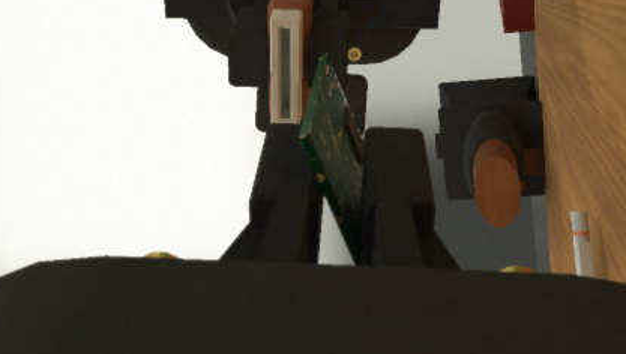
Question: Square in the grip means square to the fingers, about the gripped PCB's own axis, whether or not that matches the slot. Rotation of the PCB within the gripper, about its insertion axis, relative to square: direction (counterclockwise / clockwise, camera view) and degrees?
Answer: counterclockwise, 24°

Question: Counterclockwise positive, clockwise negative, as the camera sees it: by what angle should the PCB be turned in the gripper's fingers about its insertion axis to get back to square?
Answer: -24°

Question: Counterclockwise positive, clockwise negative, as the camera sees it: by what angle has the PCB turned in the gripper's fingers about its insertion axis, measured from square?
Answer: 24°

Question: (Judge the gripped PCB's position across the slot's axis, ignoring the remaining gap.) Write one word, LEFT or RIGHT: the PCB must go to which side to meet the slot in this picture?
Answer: LEFT

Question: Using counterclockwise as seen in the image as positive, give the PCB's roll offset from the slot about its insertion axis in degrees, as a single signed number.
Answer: 24

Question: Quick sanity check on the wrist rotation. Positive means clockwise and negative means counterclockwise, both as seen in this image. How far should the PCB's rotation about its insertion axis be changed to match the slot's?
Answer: 24°

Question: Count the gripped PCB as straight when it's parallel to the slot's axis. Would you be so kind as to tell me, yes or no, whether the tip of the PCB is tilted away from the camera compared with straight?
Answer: Yes
